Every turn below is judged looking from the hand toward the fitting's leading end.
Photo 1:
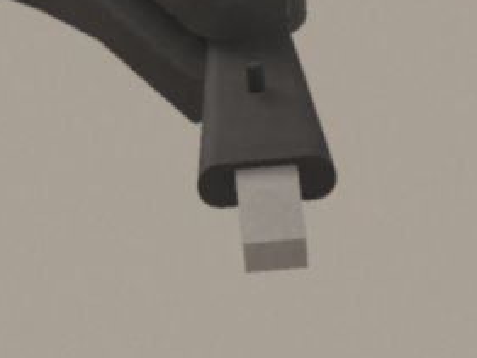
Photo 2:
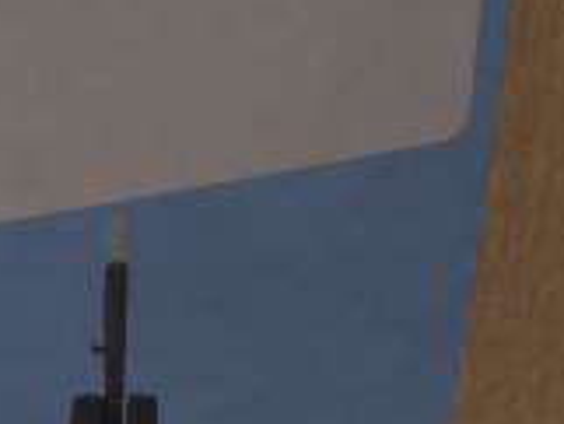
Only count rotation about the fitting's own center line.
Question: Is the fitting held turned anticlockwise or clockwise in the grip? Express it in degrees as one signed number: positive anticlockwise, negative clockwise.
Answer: -6
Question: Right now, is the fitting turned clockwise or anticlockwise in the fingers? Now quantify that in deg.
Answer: 6 degrees clockwise
